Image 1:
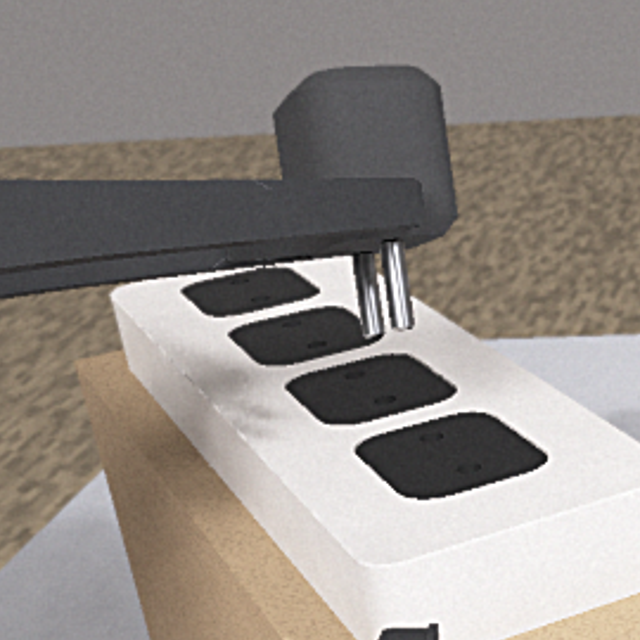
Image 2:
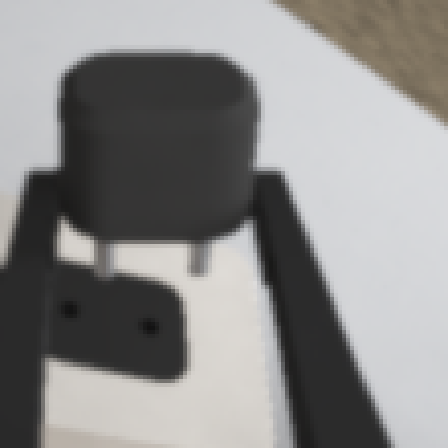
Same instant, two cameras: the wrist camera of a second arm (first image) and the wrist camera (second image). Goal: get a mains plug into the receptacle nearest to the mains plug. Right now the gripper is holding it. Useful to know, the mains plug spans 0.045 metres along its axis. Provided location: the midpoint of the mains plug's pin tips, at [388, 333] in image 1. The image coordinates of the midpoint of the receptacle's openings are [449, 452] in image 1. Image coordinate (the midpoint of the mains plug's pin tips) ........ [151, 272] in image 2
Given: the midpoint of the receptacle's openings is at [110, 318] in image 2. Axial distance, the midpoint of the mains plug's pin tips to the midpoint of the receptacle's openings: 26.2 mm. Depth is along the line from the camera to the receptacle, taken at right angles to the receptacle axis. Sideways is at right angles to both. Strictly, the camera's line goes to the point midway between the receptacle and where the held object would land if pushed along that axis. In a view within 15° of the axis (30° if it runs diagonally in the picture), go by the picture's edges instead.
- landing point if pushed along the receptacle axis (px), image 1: [410, 462]
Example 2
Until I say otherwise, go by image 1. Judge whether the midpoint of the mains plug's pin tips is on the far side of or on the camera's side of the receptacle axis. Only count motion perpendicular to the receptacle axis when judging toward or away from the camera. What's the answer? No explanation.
camera's side
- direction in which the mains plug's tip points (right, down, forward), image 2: [0.00, 0.83, 0.56]
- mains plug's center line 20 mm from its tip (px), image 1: [372, 224]
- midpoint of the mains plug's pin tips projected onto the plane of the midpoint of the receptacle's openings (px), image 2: [108, 346]
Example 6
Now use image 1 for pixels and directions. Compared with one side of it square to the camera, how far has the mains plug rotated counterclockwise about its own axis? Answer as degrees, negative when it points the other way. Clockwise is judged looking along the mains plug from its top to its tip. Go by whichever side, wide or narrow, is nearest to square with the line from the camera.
17
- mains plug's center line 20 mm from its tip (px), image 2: [155, 193]
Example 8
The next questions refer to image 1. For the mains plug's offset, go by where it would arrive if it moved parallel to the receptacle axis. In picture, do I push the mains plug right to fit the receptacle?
Yes
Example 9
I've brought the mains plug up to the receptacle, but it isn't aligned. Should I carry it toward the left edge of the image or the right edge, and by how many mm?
The right edge, 7.7 mm
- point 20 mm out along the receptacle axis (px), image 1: [434, 355]
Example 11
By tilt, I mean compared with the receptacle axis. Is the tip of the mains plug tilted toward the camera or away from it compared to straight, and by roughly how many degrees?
Toward the camera, 21°
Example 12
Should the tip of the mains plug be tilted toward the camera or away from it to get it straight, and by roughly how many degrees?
Away from the camera, 21°
